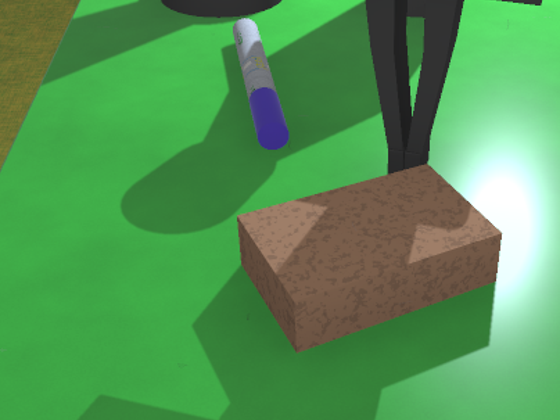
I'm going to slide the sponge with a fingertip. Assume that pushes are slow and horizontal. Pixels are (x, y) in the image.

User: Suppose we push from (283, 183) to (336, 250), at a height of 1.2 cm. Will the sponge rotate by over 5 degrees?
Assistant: Yes.
